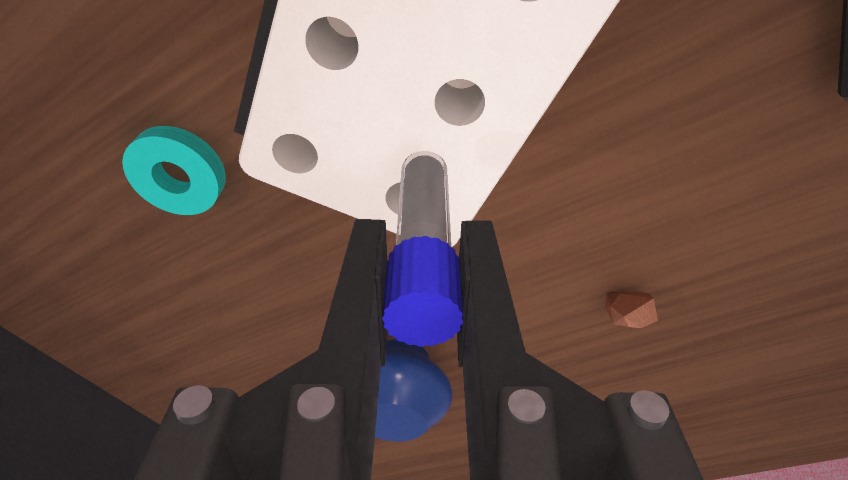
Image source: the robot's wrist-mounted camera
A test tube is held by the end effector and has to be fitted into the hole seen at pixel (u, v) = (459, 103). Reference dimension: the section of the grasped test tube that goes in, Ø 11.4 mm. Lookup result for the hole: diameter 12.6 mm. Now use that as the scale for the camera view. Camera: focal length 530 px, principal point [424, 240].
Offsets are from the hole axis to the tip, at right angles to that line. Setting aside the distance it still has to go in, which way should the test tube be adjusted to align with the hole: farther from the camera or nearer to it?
Nearer
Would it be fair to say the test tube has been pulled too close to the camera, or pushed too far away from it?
pushed
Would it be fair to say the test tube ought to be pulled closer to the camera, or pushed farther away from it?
pulled
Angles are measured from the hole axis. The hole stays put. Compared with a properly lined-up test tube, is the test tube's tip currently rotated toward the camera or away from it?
The tip is rotated 2° away from the camera.
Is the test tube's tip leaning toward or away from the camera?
It's leaning away from the camera.
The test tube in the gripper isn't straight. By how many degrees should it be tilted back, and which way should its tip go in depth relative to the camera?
2°, tip toward the camera
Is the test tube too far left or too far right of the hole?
left
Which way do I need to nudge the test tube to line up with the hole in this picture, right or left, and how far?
Right, 7.1 mm
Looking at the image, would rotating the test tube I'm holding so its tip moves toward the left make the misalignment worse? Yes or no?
Yes
